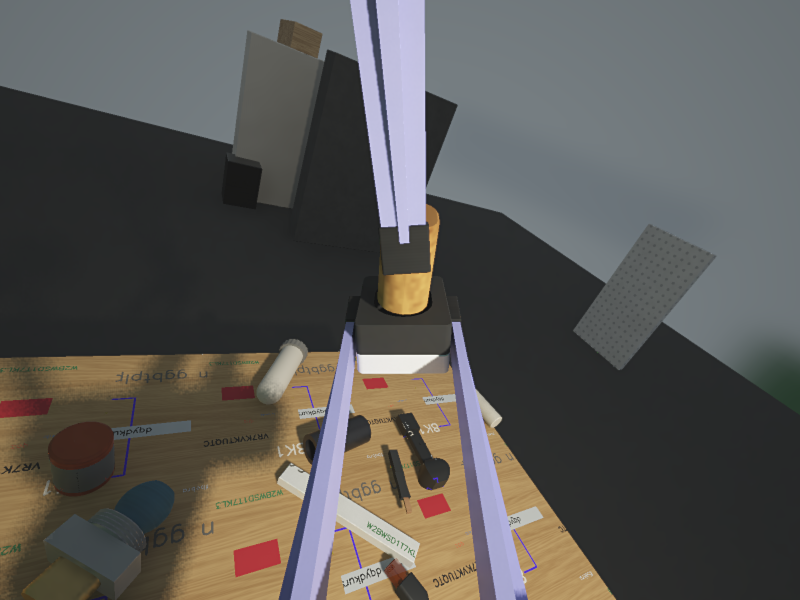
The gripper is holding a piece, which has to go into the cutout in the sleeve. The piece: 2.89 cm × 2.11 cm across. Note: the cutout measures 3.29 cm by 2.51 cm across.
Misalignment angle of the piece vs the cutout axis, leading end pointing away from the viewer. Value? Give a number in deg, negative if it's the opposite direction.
6
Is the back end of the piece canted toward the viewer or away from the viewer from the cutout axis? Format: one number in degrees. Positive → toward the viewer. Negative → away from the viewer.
6
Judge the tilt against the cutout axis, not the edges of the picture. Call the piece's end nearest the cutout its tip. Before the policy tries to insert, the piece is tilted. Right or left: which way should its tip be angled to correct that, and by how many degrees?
Right, 5 degrees
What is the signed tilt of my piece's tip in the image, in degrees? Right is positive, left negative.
-5°
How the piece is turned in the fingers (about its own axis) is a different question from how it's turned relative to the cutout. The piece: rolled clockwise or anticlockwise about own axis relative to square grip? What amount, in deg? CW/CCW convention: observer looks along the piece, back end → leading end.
Anticlockwise, 1°
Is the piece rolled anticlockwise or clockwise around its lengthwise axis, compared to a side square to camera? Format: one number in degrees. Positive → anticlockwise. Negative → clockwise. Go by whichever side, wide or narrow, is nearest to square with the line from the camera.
2
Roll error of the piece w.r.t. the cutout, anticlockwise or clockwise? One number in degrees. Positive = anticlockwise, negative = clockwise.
-1
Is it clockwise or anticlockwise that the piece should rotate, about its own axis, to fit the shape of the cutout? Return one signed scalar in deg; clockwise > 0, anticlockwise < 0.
-1
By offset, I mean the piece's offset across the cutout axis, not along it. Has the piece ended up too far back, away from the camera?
No
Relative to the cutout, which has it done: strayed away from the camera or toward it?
toward
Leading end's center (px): [402, 295]
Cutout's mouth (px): [403, 297]
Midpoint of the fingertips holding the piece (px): [407, 256]
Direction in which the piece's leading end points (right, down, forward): [-0.09, 0.82, 0.57]
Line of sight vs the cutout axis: 62°
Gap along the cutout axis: 2.6 mm
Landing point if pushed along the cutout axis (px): [402, 300]
